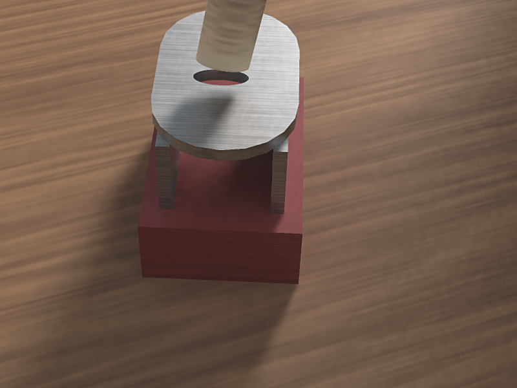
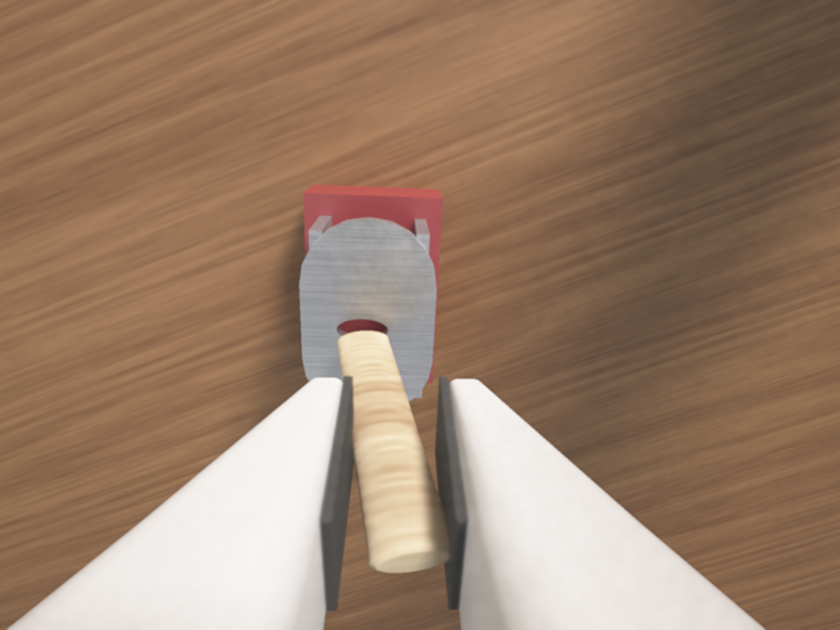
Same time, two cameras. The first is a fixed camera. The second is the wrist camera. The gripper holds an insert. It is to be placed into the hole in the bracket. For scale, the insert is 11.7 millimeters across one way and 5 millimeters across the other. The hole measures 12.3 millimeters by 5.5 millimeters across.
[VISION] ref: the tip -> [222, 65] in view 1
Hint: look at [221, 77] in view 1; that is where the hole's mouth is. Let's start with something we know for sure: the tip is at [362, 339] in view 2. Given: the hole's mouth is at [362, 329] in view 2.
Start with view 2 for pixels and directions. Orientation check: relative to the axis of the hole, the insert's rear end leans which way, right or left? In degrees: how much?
11° right
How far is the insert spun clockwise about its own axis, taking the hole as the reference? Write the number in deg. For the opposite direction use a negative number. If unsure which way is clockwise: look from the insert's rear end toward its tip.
-1
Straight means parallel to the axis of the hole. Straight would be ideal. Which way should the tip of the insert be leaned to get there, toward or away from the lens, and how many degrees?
Away from the lens, 4°
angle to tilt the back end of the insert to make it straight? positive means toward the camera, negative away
+4°
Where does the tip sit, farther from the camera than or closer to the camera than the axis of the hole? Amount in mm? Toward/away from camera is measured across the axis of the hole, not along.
0.7 mm farther
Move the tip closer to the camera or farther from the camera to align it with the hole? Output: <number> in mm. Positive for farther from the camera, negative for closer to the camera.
-0.7
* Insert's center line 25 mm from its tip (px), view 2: [377, 401]
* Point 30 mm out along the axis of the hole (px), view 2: [351, 391]
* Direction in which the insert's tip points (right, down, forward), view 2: [-0.21, -0.44, 0.88]
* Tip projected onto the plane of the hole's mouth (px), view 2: [363, 332]
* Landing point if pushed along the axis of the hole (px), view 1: [222, 79]
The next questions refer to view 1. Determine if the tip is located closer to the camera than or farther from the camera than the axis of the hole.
Closer
